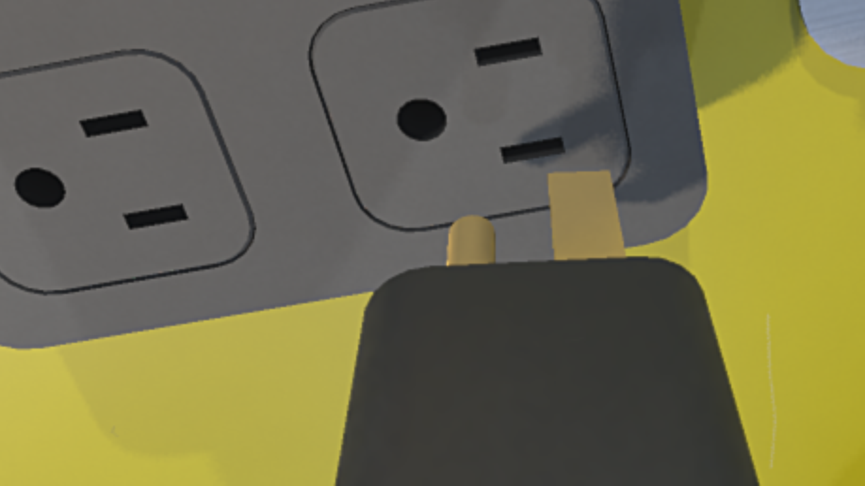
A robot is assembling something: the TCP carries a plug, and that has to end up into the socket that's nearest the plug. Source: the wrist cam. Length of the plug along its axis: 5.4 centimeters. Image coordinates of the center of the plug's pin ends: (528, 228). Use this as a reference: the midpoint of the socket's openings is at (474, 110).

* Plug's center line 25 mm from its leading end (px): (540, 432)
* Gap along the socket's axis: 8.4 mm
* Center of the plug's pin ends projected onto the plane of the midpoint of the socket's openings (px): (529, 179)
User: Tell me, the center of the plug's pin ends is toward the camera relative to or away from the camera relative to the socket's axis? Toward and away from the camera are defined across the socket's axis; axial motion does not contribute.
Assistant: Away
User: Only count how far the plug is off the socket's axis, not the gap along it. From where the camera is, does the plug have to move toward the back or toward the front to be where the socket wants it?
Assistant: front
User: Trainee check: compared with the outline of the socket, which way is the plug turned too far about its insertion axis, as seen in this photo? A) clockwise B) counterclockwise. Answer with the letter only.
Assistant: A
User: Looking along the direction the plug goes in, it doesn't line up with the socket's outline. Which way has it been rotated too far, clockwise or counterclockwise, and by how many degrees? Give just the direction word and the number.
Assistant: clockwise 11
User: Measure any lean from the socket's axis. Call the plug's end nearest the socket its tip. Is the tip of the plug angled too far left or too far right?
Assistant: Too far left
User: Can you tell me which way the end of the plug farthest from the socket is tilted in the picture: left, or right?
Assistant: Right
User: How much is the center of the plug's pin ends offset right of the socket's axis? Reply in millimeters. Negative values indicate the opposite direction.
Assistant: 6.6
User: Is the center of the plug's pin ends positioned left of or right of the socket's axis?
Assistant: Right
